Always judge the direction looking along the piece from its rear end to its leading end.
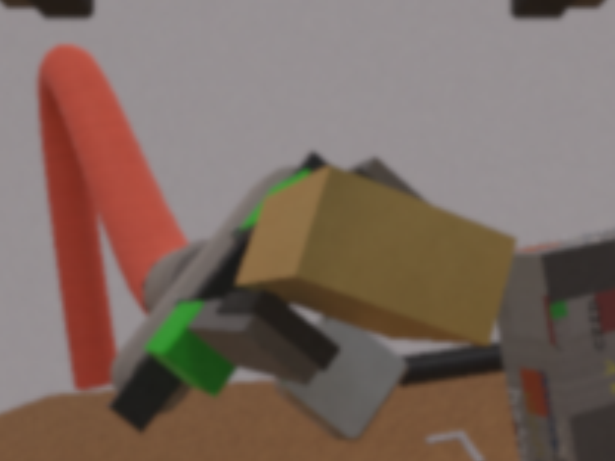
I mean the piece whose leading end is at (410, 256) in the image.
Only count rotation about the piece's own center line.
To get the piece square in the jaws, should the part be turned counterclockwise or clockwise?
Counterclockwise
